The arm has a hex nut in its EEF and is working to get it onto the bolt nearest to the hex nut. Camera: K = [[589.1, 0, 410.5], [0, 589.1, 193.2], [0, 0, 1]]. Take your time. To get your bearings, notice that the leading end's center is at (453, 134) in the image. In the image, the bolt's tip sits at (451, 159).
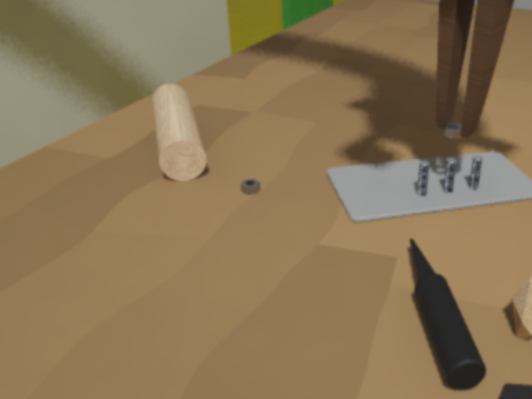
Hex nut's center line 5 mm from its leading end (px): (454, 126)
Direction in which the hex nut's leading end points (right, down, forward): [-0.10, 0.82, 0.56]
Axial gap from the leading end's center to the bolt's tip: 14.6 mm
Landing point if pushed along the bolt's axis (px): (451, 157)

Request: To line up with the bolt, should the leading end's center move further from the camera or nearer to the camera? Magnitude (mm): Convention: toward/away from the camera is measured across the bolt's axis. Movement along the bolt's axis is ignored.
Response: Nearer, 2.8 mm
